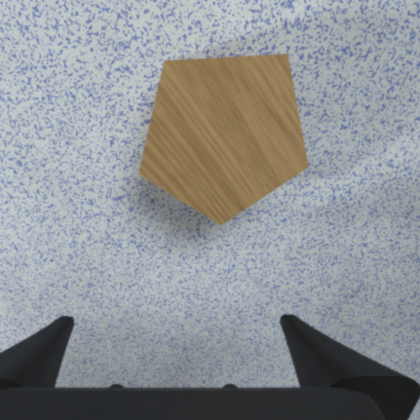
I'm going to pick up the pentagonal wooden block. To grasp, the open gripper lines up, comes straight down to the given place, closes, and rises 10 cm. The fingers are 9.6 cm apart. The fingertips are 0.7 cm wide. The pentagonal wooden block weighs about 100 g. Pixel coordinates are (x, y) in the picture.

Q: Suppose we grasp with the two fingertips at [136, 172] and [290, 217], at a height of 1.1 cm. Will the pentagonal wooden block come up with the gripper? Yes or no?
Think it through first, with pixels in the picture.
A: Way in: clear.
The fingers overlap it by 3.1 cm from their tips.
They meet a corner or a slope.
That's too steep for friction to hold.
Answer: No
